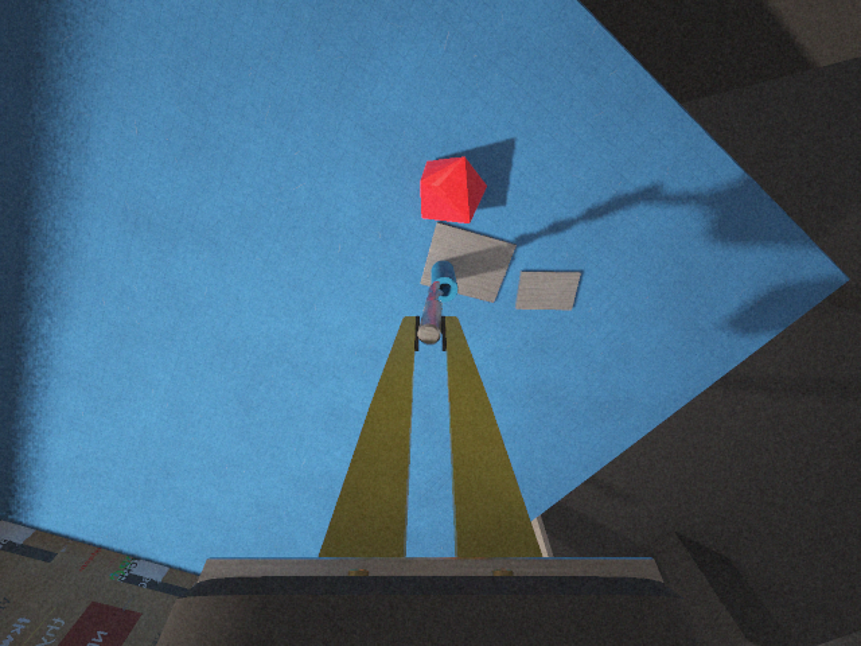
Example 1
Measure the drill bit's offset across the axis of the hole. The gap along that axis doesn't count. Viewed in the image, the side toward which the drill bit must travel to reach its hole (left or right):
Right
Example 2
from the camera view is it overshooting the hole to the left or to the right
to the left
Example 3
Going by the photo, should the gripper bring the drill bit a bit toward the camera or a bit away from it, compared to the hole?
A bit away from the camera, 8.1 mm.
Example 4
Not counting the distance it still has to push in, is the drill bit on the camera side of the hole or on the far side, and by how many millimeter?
On the camera side, 8.1 mm.
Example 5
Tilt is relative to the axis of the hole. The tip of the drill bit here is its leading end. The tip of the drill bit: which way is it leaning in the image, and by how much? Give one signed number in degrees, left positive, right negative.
-2°
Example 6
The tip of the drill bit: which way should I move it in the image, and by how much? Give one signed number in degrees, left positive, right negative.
2°
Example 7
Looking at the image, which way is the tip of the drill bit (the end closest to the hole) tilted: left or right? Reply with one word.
right
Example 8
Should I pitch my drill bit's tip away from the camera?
No.
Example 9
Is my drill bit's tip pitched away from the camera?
Yes.
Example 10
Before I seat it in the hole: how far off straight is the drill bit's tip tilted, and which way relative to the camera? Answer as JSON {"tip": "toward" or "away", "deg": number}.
{"tip": "away", "deg": 7}
